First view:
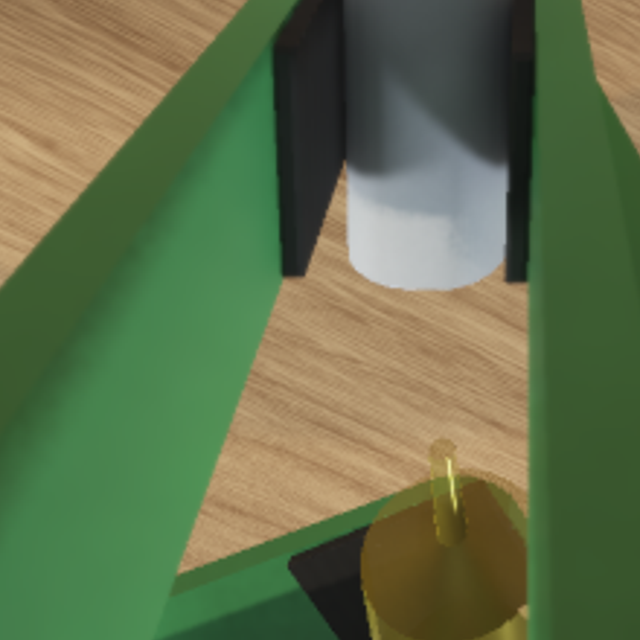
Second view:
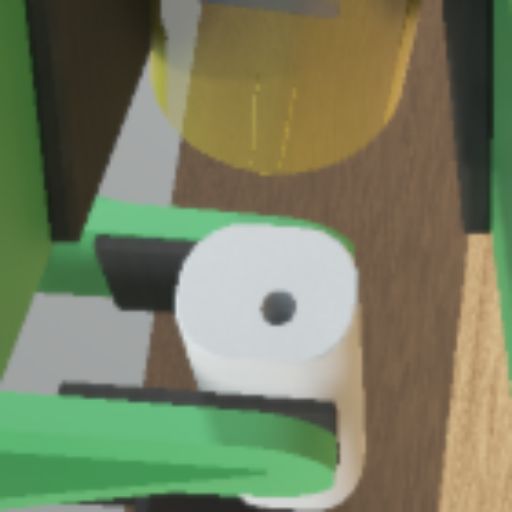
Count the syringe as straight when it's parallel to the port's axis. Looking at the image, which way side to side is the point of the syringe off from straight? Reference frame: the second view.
Left

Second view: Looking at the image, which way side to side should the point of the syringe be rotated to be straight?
Right

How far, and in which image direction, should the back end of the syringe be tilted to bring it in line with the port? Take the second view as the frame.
8° to the left

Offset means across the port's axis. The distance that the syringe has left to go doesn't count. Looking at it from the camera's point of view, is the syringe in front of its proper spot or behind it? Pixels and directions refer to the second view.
behind

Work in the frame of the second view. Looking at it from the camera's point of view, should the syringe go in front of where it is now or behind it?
front

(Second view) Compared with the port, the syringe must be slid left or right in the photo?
Left

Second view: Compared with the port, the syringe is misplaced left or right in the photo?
Right

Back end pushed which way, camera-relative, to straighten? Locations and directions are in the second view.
Toward the camera.

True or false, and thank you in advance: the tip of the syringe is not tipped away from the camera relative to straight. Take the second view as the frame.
True
